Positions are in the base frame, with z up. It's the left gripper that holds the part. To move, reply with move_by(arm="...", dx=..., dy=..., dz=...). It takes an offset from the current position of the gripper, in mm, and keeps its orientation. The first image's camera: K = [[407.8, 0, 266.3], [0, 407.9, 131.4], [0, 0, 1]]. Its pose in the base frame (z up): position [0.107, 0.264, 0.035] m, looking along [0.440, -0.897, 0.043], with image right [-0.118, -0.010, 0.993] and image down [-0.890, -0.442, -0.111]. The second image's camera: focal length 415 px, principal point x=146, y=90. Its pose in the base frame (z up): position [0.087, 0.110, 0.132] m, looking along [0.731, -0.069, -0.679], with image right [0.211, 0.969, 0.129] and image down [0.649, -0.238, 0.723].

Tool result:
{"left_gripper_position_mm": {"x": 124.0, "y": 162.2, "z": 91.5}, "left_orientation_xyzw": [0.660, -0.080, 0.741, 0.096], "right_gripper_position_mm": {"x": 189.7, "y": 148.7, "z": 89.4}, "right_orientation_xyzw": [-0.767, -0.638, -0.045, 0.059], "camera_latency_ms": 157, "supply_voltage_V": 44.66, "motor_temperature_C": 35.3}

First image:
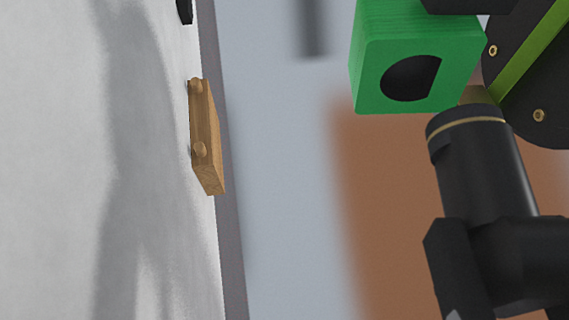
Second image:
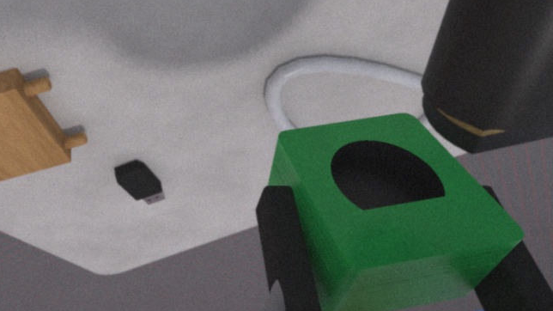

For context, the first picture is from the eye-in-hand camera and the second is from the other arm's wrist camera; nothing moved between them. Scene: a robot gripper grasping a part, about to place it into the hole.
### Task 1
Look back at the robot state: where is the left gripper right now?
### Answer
{"x": 124.0, "y": 162.2, "z": 91.5}
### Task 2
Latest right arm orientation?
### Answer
[-0.767, -0.638, -0.045, 0.059]
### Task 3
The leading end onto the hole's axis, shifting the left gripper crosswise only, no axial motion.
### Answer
move_by(arm="left", dx=-0.3, dy=-7.0, dz=-7.4)
